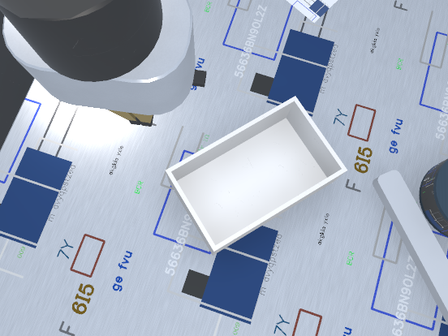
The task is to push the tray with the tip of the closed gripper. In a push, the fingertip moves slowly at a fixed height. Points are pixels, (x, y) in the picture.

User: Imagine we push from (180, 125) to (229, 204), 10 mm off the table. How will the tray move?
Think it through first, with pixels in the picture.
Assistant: In the picture, it goes mostly down.
The center of mass is at (253, 177).
The push's line passes left of the center of mass.
Pushing down, left of the center of mass, turns it counterclockwise.
Answer: It slides, and turns counterclockwise by about 40° (seen from above).
